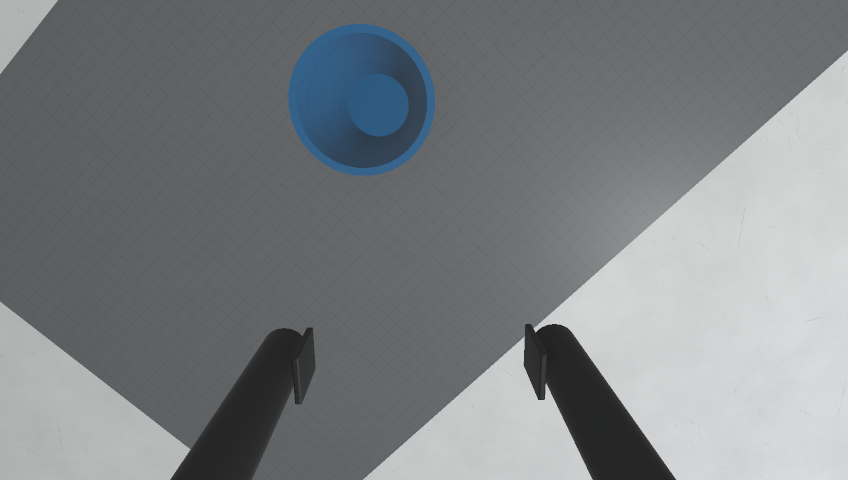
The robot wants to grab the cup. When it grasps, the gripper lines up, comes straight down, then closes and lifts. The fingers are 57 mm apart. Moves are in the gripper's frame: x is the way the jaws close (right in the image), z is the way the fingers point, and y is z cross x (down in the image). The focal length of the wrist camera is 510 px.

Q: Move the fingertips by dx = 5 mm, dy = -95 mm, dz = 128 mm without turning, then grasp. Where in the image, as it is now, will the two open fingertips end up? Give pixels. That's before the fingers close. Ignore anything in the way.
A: (364, 41) and (485, 40)

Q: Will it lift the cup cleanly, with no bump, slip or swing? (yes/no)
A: no

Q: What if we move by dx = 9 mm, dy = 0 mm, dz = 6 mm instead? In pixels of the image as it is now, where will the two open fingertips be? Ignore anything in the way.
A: (350, 337) and (551, 334)

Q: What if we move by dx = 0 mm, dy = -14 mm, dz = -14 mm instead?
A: (300, 319) and (537, 315)

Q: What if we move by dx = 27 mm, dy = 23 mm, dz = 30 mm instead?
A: (416, 368) and (583, 365)

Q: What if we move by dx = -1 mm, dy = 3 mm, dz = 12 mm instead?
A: (319, 337) and (511, 334)
